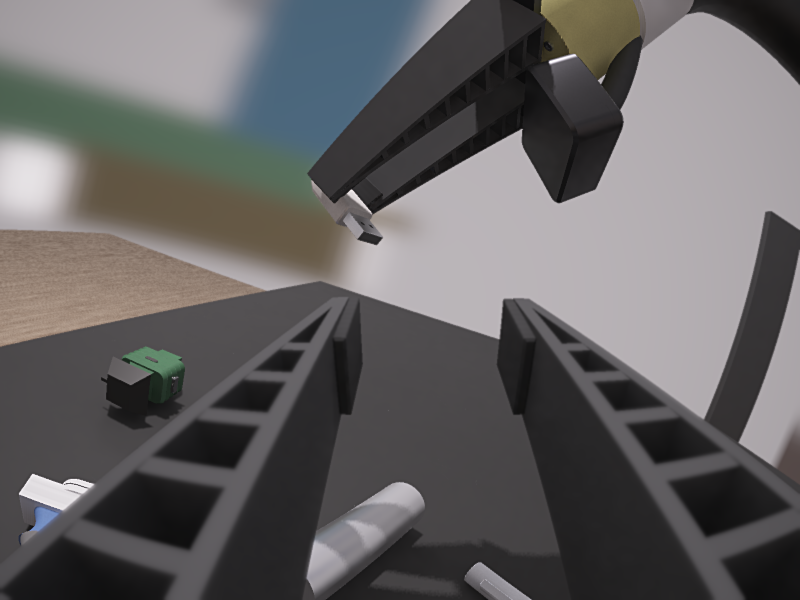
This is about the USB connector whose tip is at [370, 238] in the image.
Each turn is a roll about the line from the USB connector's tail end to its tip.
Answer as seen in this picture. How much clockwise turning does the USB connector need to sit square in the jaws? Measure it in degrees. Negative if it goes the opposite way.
24
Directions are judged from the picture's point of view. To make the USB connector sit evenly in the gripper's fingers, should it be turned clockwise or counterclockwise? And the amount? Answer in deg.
Clockwise, 24°
